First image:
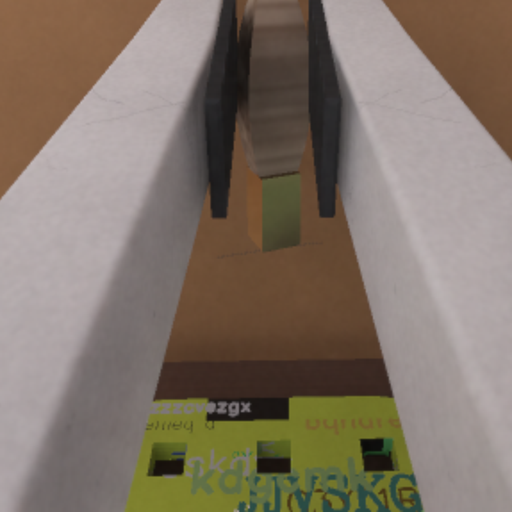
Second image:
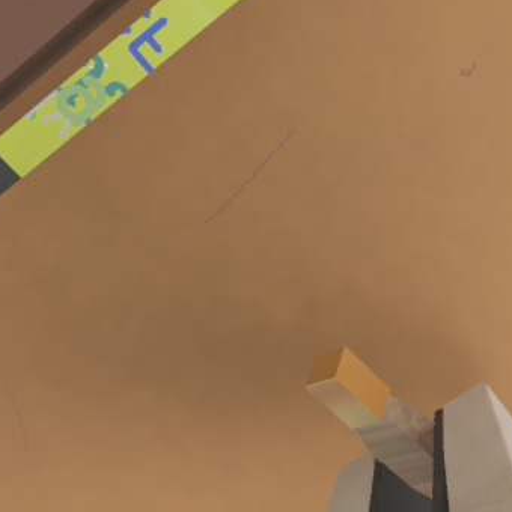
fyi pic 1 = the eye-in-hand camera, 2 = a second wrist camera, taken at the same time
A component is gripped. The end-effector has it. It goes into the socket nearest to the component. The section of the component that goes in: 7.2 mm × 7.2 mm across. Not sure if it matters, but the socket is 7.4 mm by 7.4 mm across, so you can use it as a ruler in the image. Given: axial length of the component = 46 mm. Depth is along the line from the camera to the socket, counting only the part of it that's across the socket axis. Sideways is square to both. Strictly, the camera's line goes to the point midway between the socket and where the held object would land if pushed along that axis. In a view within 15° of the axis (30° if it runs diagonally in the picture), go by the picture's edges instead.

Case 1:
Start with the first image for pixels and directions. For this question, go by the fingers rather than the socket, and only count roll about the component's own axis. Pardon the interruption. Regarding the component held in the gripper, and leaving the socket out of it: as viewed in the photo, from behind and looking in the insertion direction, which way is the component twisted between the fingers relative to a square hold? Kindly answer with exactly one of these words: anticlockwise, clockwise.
anticlockwise

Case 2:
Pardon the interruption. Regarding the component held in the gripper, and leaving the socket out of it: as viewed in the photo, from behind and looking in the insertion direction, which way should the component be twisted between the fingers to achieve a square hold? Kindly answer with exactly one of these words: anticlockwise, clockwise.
clockwise

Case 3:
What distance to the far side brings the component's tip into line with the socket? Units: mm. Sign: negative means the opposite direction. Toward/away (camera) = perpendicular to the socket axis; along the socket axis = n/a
-2

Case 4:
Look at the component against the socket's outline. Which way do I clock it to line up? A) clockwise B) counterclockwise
A

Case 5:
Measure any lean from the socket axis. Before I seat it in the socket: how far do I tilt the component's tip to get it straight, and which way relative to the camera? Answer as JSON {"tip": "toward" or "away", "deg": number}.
{"tip": "away", "deg": 11}

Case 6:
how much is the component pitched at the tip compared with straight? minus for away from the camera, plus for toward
+11°
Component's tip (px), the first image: (273, 240)
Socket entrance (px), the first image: (273, 456)
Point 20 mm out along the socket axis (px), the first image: (273, 390)
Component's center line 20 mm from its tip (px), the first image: (273, 134)
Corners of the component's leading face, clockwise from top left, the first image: (247, 235), (283, 228), (300, 245), (262, 253)
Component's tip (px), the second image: (325, 366)
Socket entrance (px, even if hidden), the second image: (93, 117)
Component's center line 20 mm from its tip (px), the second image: (391, 428)
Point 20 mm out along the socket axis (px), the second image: (184, 218)
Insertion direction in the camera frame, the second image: [-0.59, -0.71, -0.39]
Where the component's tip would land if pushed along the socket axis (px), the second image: (97, 113)
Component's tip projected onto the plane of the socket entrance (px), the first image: (274, 446)

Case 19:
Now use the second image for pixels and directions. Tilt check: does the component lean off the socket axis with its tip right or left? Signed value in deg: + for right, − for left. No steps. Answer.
-4

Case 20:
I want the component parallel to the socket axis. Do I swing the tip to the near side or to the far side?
Far side

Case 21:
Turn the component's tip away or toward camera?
away
